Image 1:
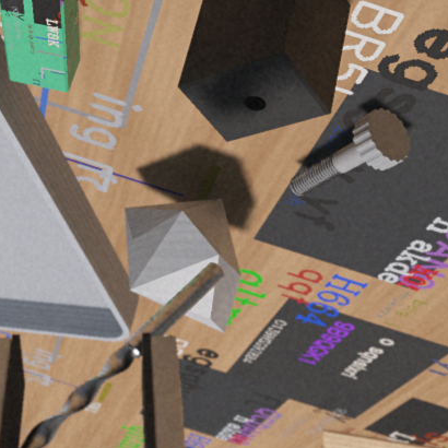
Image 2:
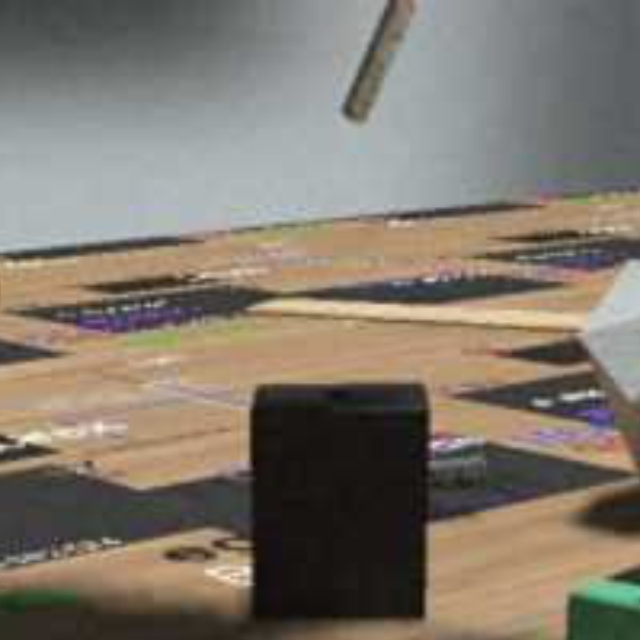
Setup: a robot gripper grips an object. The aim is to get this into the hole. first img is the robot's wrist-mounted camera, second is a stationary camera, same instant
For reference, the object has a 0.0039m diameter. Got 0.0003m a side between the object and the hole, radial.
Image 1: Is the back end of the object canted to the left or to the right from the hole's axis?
left

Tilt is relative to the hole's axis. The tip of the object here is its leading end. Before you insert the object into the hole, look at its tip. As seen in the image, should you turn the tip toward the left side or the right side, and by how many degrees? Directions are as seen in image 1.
The left side, 30.0 degrees

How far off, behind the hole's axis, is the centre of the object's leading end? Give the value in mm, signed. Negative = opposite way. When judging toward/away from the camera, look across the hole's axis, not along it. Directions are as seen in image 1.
3.4

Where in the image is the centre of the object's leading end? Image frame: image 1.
(218, 268)

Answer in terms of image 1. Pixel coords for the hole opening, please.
(255, 103)

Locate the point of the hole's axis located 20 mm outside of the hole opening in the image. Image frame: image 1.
(236, 181)

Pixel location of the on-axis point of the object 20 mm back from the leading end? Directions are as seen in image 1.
(145, 337)

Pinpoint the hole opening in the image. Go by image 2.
(337, 393)

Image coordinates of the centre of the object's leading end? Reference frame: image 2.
(353, 117)

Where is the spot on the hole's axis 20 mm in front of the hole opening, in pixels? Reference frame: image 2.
(338, 253)

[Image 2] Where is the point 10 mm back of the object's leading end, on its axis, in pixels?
(381, 51)

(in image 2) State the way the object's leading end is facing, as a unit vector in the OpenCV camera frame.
[-0.34, 0.69, 0.64]

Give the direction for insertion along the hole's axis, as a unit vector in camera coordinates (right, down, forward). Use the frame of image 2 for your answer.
[0.02, 0.93, 0.36]

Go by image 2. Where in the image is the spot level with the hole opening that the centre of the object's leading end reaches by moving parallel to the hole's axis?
(350, 389)

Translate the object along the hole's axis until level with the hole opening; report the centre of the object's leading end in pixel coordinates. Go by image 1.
(254, 114)

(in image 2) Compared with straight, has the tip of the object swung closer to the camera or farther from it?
farther

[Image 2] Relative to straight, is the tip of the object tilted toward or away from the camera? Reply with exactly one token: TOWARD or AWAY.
AWAY

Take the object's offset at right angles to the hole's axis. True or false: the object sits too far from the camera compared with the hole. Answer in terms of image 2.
True

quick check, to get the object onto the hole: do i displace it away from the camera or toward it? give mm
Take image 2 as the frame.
toward the camera, 2.8 mm
